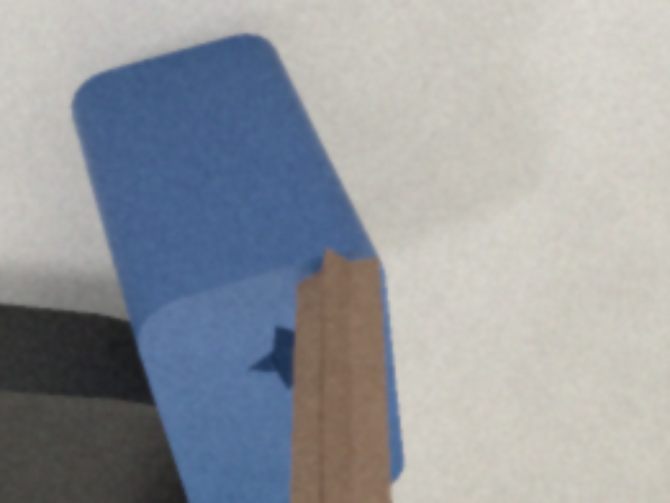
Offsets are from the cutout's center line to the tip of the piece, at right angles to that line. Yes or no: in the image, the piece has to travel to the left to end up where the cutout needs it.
Yes
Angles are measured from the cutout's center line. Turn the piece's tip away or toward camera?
toward
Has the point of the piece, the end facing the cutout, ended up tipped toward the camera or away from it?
Away from it
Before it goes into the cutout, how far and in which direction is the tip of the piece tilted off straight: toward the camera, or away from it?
12° away from the camera
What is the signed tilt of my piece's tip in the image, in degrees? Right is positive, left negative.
16°
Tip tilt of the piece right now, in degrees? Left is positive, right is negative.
-16°
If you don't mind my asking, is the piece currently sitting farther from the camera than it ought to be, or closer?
closer
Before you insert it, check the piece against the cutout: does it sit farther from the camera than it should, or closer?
Closer
